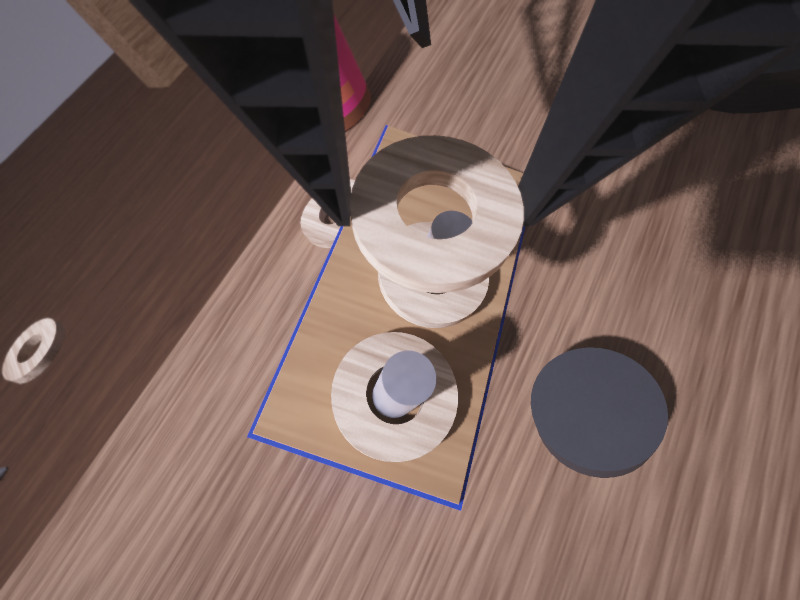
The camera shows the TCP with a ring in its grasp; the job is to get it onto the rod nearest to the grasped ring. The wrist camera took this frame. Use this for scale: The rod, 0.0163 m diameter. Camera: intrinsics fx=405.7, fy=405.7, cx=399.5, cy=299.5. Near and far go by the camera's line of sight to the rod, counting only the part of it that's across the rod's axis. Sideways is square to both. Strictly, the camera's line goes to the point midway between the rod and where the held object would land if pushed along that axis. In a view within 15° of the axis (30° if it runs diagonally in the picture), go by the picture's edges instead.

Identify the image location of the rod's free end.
(454, 230)
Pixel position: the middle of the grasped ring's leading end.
(434, 216)
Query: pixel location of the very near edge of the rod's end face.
(446, 249)
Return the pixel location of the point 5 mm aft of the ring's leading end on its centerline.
(436, 206)
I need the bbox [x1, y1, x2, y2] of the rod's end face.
[431, 210, 477, 251]
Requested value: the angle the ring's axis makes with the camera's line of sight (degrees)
33°
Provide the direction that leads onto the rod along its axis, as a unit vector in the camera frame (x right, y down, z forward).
[-0.13, 0.36, 0.92]
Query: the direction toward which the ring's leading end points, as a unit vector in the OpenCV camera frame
[-0.04, 0.36, 0.93]
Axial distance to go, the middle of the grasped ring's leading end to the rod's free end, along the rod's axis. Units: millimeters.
21.7 mm
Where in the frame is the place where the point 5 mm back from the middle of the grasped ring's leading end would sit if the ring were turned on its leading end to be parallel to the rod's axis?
(438, 206)
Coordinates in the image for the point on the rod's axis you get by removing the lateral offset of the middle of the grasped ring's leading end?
(473, 192)
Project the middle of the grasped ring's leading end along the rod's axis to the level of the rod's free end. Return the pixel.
(420, 252)
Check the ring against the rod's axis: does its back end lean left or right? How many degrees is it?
left, 5°
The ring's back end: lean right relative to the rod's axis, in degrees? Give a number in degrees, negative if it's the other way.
-5
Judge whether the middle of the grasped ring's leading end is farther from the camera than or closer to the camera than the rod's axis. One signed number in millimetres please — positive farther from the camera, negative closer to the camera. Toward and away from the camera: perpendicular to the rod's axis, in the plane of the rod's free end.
-13.4
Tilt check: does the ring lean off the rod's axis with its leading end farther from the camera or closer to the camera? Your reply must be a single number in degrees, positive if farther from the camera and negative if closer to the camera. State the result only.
+2
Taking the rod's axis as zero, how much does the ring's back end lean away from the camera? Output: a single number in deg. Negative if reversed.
-2
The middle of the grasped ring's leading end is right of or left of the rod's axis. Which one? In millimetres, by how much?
left, 7.5 mm
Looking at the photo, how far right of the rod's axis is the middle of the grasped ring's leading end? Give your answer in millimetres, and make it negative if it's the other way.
-7.5
